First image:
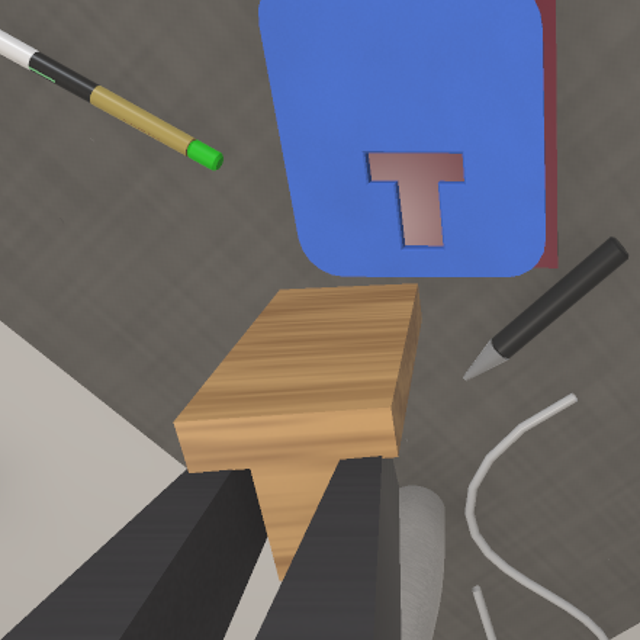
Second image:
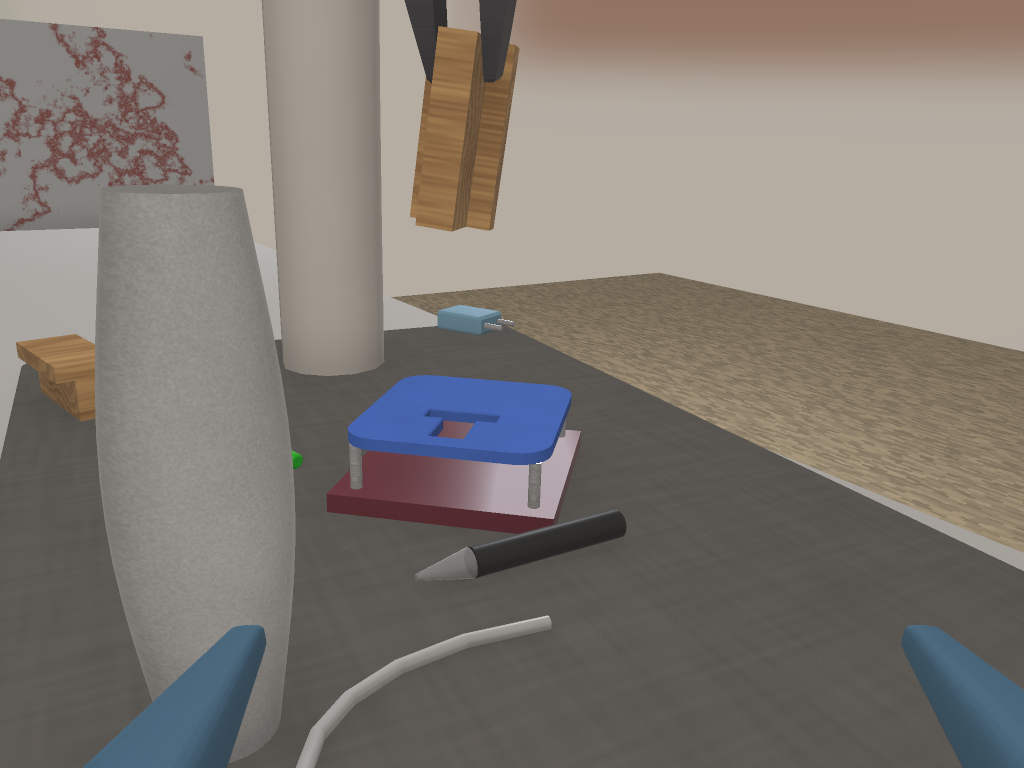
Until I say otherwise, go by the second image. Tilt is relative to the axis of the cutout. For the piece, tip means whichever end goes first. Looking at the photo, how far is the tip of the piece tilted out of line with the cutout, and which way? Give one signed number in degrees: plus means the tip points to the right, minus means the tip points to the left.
-7°
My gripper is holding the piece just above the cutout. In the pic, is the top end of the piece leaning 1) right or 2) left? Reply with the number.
1
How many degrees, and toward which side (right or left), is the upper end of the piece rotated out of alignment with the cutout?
7° to the right
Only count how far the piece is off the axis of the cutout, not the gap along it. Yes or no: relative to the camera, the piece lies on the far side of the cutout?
No
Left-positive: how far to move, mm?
-4.9 mm
